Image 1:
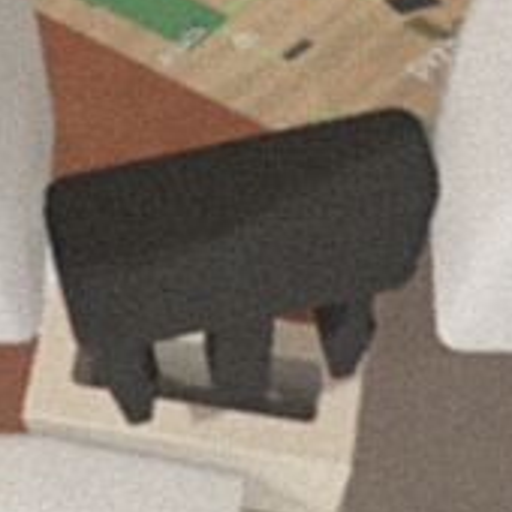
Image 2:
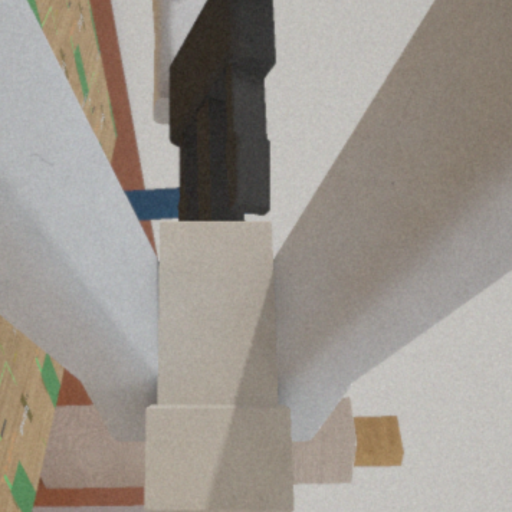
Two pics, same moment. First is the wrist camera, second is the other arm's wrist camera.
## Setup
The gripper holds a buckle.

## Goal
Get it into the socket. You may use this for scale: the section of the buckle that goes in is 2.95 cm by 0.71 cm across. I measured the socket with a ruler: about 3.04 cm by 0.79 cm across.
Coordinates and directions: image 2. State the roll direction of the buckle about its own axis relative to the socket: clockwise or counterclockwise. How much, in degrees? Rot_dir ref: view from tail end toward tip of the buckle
23° counterclockwise

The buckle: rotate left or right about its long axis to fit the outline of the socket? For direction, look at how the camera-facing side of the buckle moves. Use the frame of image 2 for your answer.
Left

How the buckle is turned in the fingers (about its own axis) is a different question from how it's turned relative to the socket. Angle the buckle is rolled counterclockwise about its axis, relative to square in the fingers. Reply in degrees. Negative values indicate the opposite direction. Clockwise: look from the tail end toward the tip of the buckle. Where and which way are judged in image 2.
14

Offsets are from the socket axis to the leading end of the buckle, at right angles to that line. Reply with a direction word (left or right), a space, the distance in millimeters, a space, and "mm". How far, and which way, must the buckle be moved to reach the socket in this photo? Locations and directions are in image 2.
left 1.9 mm

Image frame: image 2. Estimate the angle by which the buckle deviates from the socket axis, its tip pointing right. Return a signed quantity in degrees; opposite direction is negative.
1

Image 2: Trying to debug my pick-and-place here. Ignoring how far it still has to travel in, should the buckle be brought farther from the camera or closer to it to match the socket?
Closer

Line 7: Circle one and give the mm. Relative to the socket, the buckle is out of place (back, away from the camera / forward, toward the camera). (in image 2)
Back, away from the camera, 4.8 mm

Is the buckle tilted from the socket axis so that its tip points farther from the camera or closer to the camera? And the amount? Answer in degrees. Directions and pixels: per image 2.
1° farther
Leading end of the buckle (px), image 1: (235, 372)
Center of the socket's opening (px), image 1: (197, 373)
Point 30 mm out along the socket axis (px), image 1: (198, 284)
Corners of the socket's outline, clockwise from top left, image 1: (81, 323), (325, 362), (317, 425), (68, 384)
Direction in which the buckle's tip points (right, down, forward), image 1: [0.02, 0.43, 0.90]
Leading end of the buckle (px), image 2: (221, 237)
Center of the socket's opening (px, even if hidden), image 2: (211, 273)
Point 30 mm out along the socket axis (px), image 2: (210, 130)
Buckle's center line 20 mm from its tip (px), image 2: (219, 145)
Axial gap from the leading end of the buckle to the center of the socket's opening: 9.6 mm
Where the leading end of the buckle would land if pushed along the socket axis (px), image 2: (222, 283)
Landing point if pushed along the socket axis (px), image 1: (233, 396)
